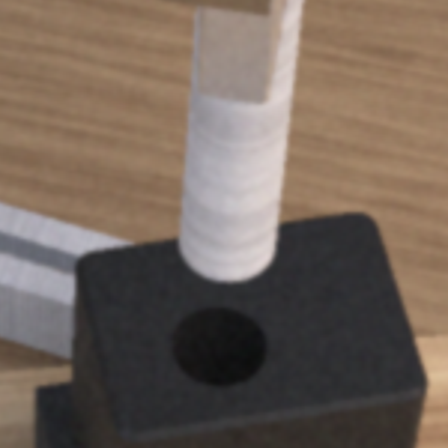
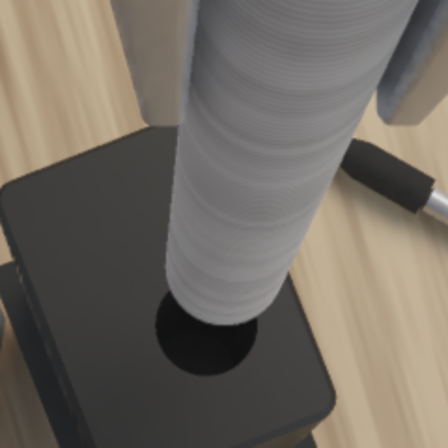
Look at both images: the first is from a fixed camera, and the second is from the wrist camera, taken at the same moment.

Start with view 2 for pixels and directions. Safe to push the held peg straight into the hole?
Yes. It's lined up and straight, so push it straight in.
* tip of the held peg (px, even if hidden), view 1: [226, 250]
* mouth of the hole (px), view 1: [219, 346]
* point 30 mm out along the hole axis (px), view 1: [229, 246]
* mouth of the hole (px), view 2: [206, 325]
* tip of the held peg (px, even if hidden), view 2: [223, 270]
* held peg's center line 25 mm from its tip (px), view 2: [243, 198]
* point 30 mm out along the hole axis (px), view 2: [223, 265]
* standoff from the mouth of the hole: 29.1 mm
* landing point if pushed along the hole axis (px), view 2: [207, 327]
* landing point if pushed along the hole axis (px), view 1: [216, 346]
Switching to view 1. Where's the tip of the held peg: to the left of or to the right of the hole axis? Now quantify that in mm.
0.4 mm left
